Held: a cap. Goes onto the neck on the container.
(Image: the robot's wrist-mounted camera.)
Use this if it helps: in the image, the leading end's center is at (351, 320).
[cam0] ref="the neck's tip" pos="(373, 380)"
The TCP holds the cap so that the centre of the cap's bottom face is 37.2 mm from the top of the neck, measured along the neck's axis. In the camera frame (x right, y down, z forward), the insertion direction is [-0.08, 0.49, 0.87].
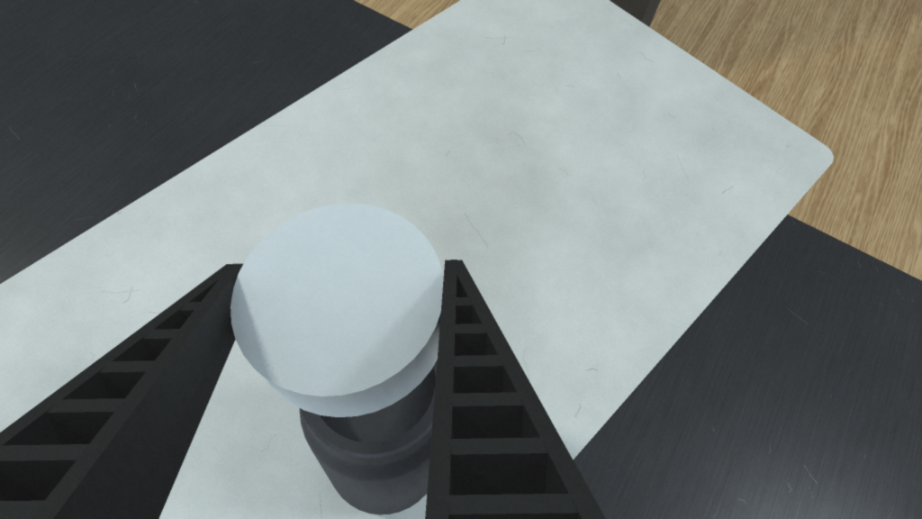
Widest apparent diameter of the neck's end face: 147 px
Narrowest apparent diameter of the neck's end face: 138 px
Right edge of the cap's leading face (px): (445, 298)
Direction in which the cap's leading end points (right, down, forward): [0.03, 0.49, 0.87]
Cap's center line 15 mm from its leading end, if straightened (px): (346, 298)
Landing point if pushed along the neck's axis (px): (360, 365)

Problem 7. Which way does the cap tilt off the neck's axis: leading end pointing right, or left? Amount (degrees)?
Right, 6°

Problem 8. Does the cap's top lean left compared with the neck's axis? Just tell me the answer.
Yes

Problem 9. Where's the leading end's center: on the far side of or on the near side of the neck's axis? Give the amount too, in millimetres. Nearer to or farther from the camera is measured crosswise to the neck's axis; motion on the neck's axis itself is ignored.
Far side, 6 mm

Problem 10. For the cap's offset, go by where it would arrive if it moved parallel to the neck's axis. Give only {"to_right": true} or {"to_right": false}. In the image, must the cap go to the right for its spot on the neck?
{"to_right": true}

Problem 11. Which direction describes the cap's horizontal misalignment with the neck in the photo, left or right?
Left
